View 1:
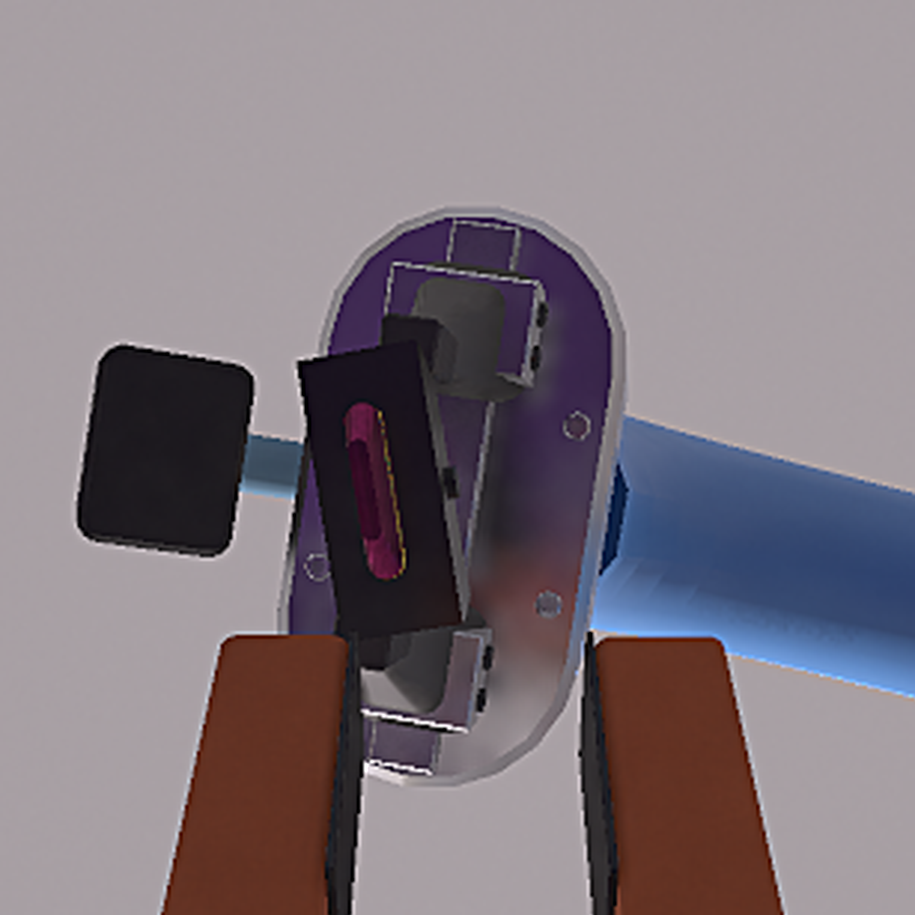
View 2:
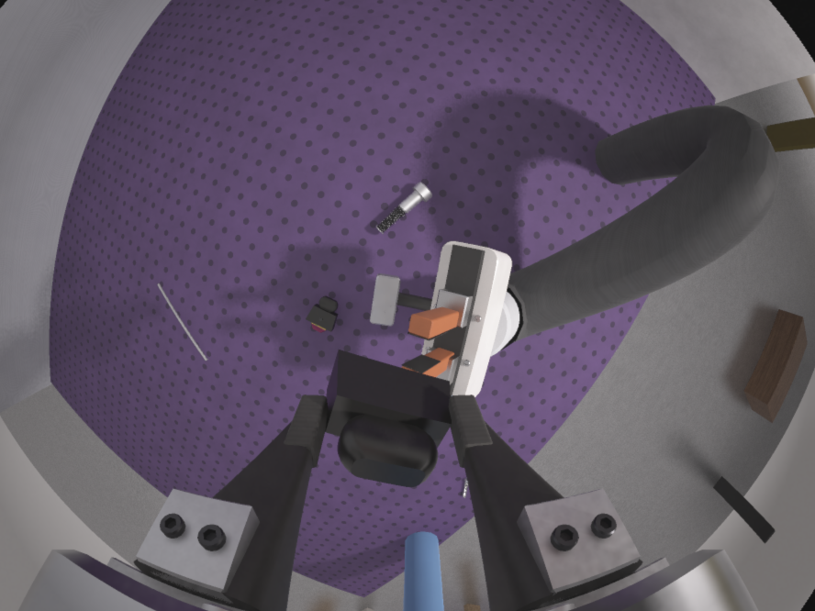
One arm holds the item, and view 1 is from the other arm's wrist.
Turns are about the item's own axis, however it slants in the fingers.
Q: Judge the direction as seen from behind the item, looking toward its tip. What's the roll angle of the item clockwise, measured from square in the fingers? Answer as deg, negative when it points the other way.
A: 19
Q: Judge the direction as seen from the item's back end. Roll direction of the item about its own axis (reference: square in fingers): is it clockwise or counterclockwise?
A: clockwise
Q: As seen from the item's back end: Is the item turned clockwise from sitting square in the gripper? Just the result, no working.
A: yes
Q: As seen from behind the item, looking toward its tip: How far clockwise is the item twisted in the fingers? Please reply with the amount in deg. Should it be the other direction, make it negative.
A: 19
